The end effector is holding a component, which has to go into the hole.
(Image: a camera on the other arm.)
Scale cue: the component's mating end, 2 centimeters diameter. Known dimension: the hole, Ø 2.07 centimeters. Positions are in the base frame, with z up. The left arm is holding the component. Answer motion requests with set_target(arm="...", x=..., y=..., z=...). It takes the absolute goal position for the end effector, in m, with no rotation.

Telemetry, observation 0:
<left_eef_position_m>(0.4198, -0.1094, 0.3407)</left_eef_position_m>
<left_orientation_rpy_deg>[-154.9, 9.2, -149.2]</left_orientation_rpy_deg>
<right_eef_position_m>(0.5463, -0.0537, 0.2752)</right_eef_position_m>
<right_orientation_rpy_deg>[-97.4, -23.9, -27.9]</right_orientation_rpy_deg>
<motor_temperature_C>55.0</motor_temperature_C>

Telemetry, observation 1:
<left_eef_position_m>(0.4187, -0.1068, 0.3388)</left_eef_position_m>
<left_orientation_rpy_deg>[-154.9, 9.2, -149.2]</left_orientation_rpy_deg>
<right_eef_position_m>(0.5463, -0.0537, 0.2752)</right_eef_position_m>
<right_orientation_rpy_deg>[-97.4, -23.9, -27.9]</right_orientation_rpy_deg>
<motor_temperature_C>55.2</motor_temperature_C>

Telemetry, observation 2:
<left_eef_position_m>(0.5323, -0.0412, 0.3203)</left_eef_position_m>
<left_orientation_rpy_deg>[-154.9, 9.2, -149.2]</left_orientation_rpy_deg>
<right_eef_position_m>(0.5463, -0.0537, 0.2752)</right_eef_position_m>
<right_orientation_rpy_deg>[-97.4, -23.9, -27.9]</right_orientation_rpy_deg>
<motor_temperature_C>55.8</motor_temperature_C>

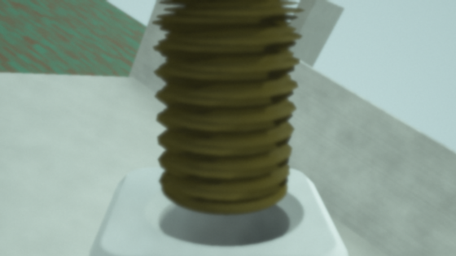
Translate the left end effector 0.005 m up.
set_target(arm="left", x=0.5323, y=-0.0412, z=0.3253)
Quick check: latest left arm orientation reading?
[-154.9, 9.2, -149.2]
